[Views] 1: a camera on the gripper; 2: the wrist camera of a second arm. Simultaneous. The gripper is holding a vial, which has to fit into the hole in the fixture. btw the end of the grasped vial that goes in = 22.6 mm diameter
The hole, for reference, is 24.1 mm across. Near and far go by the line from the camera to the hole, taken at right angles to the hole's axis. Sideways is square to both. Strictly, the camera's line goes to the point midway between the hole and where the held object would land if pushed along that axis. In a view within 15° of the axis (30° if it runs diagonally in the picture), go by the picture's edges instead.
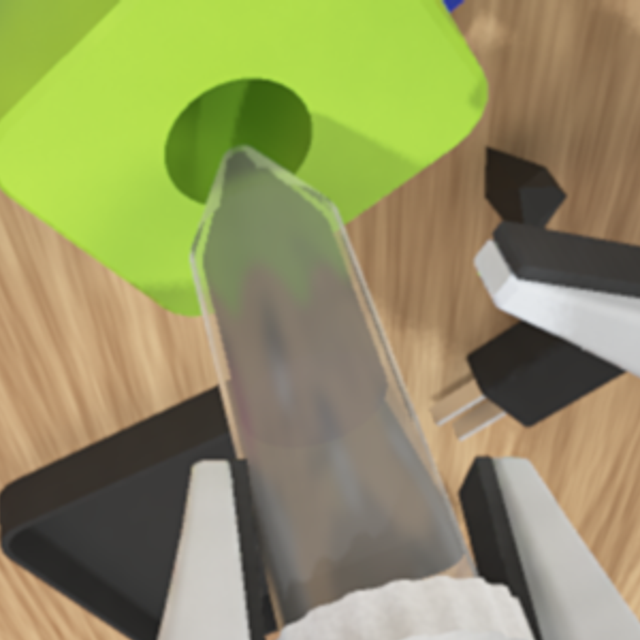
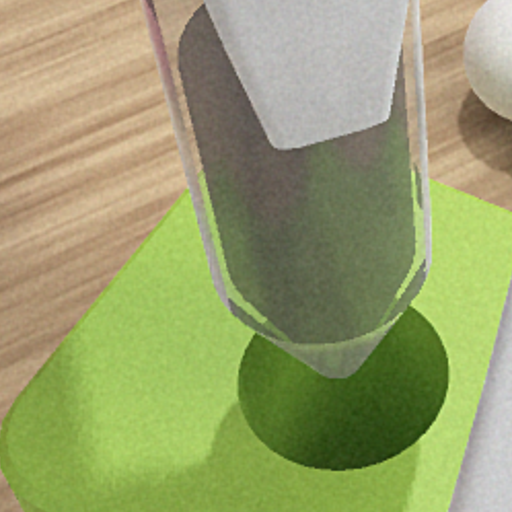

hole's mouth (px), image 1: (238,146)
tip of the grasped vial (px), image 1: (239,161)
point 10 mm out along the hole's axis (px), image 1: (250,186)
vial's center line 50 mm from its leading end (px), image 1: (314,402)
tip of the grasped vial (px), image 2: (337,357)
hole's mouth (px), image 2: (343,375)
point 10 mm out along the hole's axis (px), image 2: (336,327)
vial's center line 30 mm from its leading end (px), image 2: (312,191)
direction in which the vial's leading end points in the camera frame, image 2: [0.01, 0.61, 0.79]
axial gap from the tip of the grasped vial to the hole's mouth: 3.3 mm
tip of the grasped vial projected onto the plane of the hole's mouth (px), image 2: (340,372)
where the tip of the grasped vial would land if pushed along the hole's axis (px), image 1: (235,148)
